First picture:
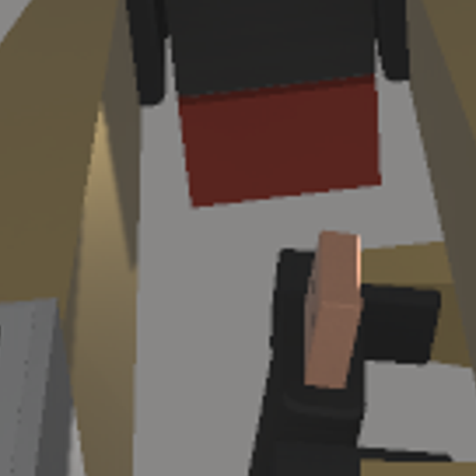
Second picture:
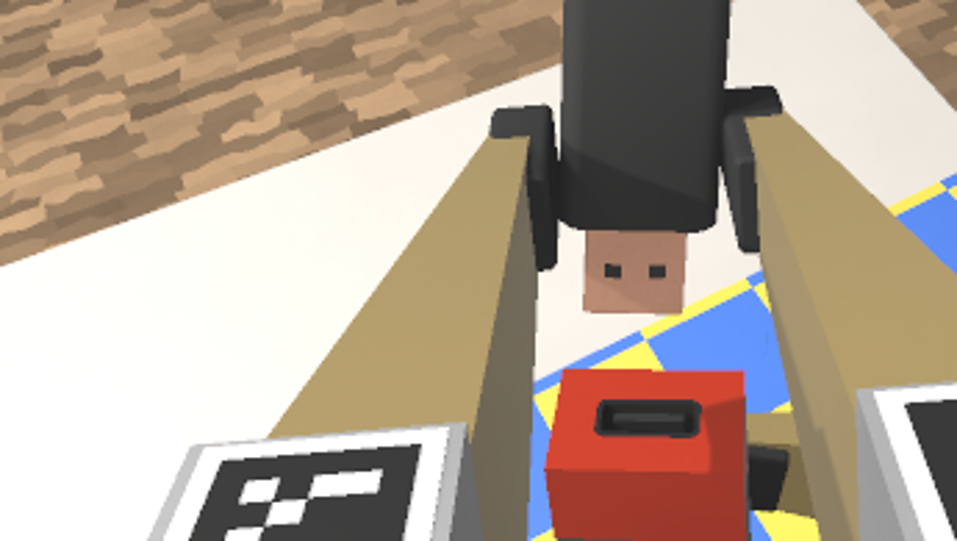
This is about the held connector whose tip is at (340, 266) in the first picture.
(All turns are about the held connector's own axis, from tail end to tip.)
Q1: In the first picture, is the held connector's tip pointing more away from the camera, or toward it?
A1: Toward
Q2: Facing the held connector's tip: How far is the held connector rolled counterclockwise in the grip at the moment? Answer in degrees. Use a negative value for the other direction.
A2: -0.6
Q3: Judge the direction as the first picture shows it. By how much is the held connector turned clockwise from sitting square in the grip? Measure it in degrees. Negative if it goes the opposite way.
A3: 0.6
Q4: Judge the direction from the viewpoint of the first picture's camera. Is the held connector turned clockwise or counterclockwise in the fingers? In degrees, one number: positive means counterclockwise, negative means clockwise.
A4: -0.6
